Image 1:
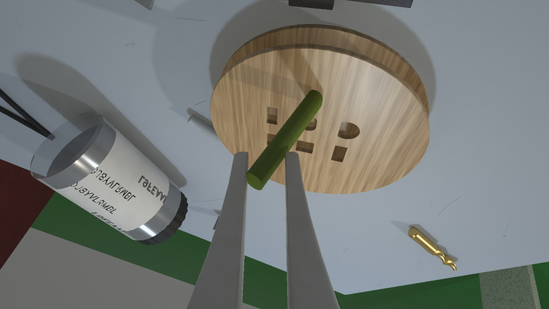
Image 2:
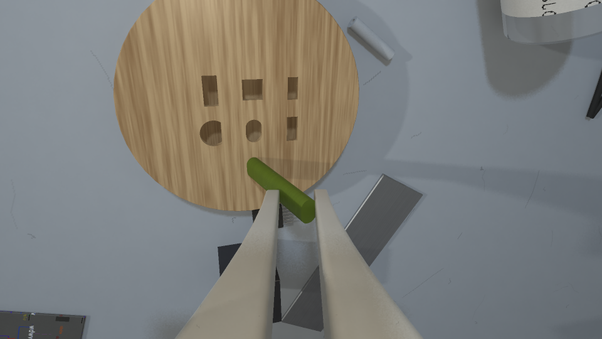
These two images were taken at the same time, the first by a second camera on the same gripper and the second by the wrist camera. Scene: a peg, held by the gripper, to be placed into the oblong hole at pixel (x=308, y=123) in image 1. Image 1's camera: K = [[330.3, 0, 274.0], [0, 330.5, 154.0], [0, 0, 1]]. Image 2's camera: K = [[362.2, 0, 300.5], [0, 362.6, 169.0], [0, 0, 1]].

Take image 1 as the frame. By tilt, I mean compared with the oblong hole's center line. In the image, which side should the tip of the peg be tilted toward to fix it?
Left

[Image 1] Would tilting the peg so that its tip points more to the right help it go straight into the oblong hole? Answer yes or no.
no

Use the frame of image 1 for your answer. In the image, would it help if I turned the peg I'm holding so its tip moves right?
No

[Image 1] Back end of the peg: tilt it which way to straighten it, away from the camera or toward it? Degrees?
Toward the camera, 2°

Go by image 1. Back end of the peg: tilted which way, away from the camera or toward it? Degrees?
Away from the camera, 2°

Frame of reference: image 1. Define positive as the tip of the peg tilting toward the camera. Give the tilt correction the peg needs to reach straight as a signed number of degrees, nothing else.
-2

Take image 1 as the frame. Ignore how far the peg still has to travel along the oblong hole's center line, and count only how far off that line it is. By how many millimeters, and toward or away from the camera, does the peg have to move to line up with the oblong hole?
20.0 mm away from the camera.
